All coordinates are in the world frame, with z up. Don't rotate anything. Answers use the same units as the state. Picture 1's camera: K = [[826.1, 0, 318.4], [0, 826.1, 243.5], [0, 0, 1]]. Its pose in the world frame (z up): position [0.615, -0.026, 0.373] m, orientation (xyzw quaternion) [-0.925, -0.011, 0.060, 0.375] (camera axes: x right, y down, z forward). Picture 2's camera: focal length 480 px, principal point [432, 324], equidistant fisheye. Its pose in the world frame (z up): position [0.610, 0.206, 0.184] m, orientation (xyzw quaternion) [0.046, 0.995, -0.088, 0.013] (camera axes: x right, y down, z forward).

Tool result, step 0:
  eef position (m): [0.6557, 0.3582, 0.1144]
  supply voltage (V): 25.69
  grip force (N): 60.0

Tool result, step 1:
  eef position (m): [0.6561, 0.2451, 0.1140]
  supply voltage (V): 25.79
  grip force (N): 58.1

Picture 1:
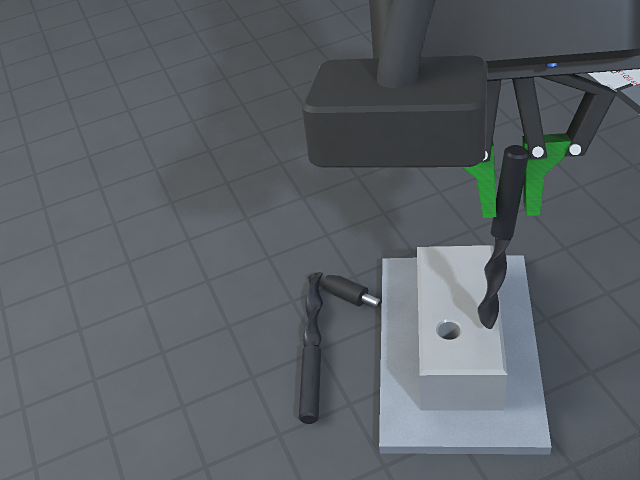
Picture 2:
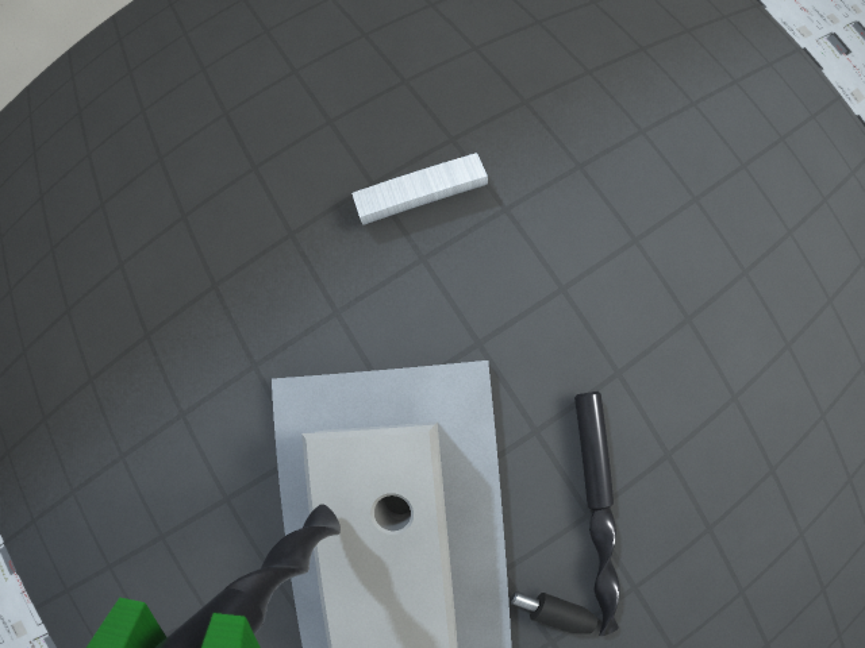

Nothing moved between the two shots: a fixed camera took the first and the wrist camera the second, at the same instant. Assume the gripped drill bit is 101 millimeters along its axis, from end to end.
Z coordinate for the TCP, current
0.1140 m
